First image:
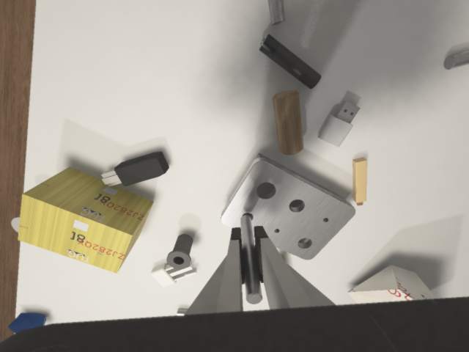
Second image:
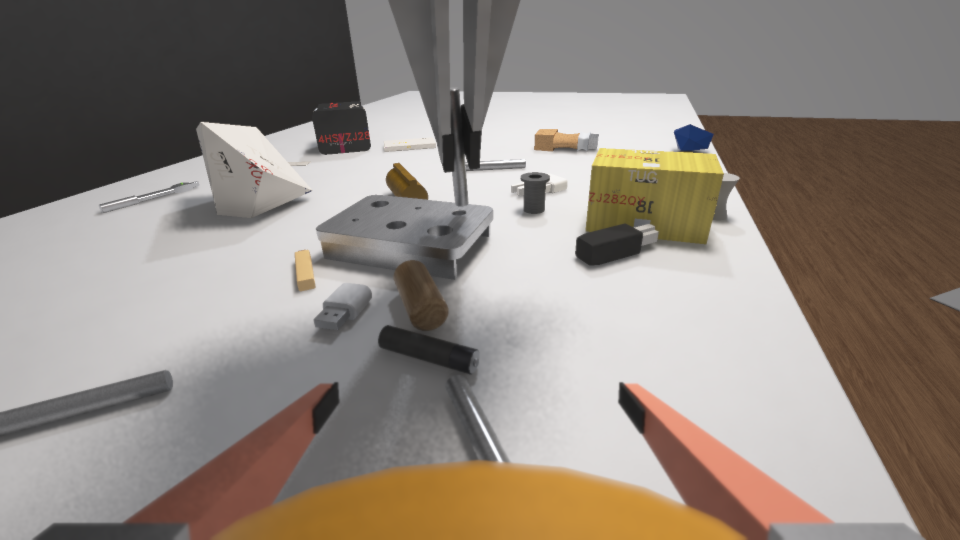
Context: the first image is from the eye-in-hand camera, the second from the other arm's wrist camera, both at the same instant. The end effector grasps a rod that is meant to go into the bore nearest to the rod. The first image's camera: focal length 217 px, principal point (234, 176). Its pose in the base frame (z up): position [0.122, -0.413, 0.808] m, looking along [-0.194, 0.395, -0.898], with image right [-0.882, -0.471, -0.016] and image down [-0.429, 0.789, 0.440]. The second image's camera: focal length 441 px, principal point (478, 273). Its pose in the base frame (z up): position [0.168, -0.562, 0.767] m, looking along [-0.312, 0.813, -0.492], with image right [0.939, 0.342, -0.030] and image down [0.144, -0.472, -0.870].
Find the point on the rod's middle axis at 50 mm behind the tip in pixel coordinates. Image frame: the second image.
(454, 121)
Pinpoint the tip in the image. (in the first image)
(245, 219)
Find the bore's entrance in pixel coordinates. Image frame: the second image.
(458, 212)
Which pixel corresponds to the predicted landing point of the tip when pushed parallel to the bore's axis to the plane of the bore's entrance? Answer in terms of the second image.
(462, 214)
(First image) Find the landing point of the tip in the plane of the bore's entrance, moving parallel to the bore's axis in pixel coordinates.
(245, 214)
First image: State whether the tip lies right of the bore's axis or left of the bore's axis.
Left
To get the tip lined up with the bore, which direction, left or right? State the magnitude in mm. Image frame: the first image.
Right, 1.7 mm
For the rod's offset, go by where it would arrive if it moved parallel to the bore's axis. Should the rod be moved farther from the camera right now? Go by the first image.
Yes
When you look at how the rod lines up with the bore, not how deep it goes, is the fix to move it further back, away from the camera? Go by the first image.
Yes
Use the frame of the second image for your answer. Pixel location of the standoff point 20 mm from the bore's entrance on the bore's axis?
(457, 182)
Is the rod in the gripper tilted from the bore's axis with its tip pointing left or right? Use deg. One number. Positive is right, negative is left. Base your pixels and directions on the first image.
-2
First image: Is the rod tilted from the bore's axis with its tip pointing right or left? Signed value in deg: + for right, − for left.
-2
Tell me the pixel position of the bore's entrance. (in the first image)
(247, 217)
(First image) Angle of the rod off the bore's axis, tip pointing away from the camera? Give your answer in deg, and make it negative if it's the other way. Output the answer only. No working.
0
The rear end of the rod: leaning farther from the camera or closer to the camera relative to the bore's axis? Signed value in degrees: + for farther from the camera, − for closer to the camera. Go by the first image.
0
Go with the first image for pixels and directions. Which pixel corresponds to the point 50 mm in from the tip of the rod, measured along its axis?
(251, 271)
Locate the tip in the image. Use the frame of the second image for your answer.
(461, 204)
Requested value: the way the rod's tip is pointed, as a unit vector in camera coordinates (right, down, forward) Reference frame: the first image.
[-0.02, -0.44, 0.90]
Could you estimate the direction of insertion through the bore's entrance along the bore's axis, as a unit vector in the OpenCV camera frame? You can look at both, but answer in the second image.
[0.03, 0.87, 0.49]
